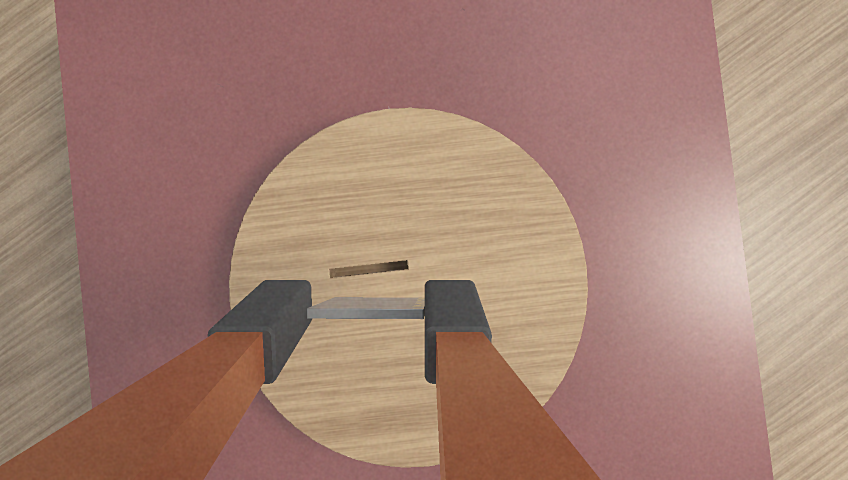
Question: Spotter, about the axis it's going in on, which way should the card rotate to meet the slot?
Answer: Counterclockwise
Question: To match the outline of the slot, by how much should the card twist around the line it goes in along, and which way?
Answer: Anticlockwise, 7°.
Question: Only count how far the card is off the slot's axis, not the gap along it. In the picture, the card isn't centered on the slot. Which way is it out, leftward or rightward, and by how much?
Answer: Rightward, 6.9 mm
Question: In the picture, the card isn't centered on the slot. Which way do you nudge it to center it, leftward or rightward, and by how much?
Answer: Leftward, 6.9 mm
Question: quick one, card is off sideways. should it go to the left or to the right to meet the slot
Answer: to the left
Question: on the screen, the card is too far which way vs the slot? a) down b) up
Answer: a
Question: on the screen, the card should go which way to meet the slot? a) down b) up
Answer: b
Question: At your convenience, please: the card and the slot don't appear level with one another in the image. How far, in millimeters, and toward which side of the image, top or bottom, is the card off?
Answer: Toward the bottom, 7.7 mm
